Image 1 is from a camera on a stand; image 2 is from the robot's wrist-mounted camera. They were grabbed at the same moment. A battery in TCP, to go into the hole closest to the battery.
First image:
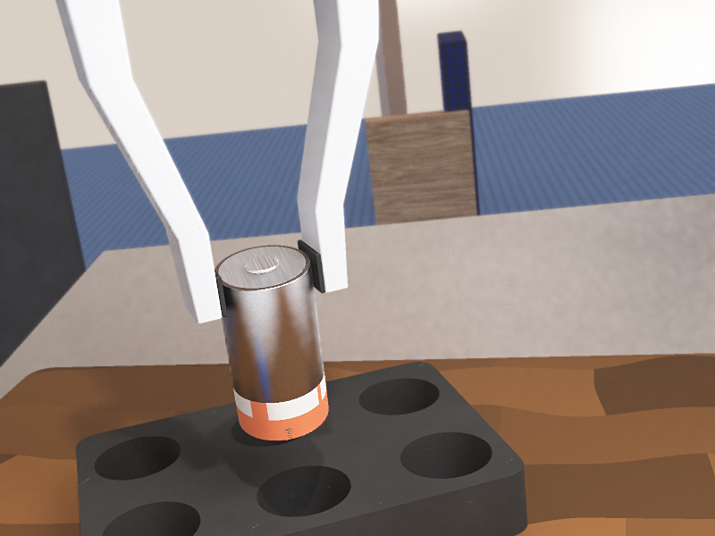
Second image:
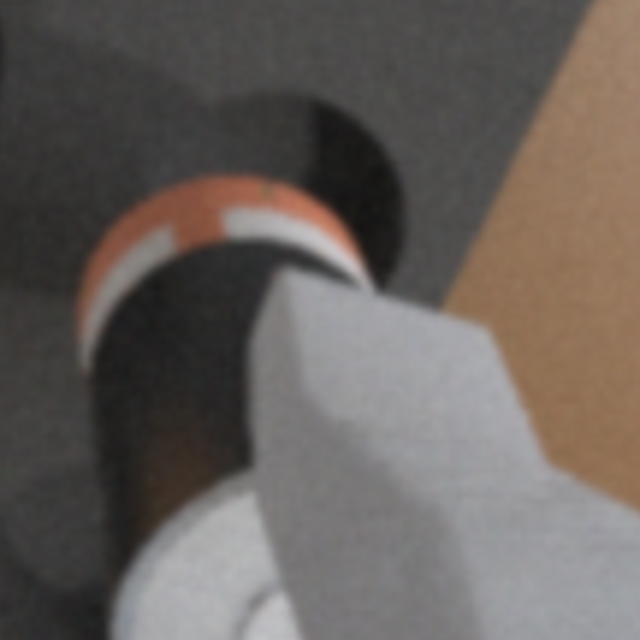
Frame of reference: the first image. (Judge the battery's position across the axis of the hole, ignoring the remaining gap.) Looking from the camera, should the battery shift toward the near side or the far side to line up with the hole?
Near side

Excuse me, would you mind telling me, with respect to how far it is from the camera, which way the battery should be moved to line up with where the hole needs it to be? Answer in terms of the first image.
Nearer the camera

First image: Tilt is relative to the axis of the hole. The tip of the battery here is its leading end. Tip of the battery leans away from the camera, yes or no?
Yes

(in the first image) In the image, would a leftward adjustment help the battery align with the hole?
No

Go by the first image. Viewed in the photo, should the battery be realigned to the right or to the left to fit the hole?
Right
